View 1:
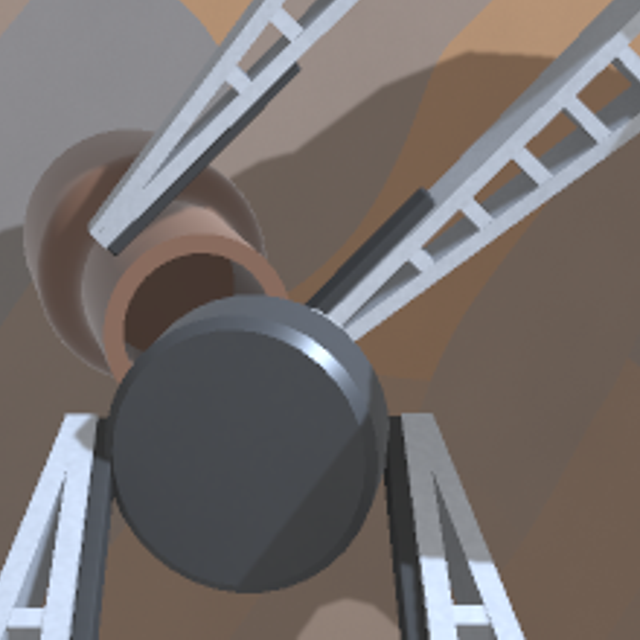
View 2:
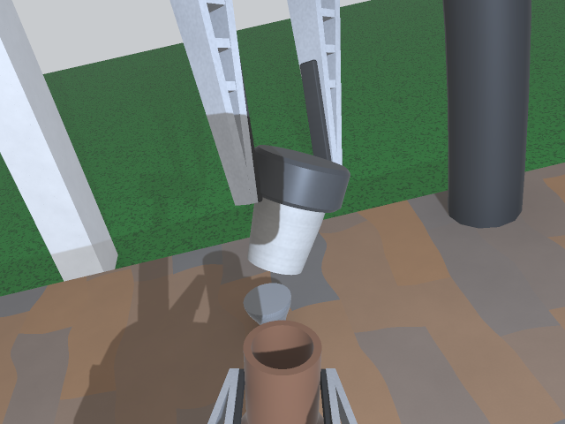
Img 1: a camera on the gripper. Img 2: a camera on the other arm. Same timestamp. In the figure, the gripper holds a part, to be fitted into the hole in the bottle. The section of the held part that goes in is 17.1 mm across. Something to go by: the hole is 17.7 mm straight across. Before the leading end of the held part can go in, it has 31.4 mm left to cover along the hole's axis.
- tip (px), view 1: (292, 374)
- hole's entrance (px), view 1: (199, 329)
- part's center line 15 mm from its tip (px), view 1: (264, 417)
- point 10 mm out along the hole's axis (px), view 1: (213, 348)
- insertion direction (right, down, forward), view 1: [-0.21, 0.00, 0.98]
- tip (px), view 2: (274, 263)
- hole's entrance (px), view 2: (282, 346)
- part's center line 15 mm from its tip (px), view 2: (290, 206)
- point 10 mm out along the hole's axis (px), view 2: (282, 318)
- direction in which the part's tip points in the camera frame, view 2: [-0.25, 0.95, 0.21]
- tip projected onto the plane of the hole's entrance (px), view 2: (275, 357)
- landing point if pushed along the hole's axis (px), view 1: (237, 311)

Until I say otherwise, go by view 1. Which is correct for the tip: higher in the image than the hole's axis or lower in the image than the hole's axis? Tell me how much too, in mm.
2 mm higher

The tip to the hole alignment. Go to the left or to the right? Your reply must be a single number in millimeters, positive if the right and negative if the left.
-5

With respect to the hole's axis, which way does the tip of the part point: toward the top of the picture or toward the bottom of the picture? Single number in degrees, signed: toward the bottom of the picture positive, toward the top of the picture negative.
-1

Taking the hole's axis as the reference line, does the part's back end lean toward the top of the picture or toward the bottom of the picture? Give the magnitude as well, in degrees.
1° down

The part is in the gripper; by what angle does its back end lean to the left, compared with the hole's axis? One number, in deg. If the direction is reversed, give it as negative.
22

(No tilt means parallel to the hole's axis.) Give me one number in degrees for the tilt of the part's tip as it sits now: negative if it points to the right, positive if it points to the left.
-22°
